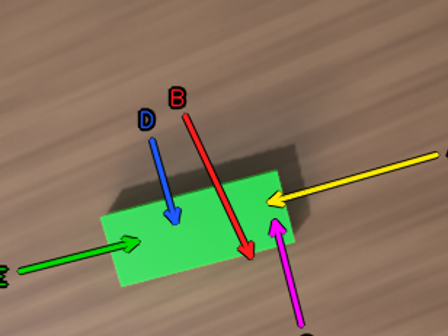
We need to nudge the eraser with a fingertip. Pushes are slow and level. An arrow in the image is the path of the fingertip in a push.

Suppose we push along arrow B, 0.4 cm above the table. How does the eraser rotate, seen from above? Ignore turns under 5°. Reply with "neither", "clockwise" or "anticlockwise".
clockwise

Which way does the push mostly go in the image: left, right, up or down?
down
